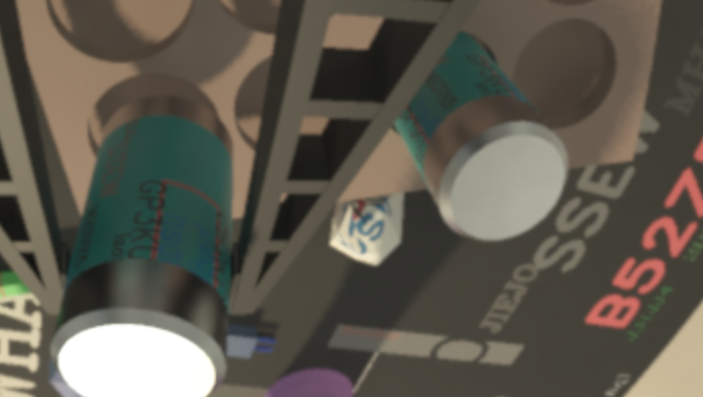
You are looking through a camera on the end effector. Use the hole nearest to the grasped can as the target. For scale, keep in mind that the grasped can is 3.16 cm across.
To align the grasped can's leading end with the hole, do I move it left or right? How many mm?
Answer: 3.3 mm left
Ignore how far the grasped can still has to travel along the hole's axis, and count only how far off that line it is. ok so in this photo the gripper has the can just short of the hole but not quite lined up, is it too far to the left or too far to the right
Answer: too far to the right
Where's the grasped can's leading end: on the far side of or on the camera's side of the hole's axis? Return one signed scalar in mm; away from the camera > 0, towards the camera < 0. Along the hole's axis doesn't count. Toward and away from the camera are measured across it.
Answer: -4.6
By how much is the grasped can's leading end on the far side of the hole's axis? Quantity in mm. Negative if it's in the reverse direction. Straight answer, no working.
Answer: -4.6
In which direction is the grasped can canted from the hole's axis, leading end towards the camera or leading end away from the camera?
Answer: towards
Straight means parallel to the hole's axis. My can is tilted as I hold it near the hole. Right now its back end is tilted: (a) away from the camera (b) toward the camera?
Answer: a
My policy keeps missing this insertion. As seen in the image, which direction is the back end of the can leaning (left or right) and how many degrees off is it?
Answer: Left, 6 degrees
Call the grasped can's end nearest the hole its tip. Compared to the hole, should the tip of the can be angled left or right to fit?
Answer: Left.
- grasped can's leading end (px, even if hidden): (167, 145)
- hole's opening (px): (154, 132)
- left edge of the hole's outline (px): (87, 135)
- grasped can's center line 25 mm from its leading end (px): (158, 216)
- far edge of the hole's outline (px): (156, 187)
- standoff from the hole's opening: 13.8 mm
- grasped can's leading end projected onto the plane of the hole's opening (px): (166, 117)
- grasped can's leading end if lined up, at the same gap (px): (154, 161)
